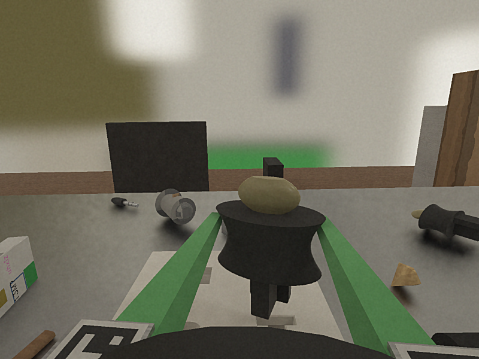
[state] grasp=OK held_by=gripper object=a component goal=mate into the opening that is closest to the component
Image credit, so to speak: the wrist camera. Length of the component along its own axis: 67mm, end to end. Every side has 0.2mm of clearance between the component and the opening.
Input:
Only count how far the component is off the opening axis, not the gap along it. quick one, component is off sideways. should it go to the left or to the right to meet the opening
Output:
to the right
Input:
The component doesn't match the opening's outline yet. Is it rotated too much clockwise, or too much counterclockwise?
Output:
It's rotated too much clockwise.
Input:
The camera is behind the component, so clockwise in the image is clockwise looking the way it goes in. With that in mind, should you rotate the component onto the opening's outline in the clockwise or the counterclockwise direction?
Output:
Rotate it in the counterclockwise direction.
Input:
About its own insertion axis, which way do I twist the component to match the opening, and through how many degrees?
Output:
Counterclockwise, through 23 degrees.
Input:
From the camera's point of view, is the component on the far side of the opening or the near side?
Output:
The near side
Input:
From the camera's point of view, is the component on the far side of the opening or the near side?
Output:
The near side
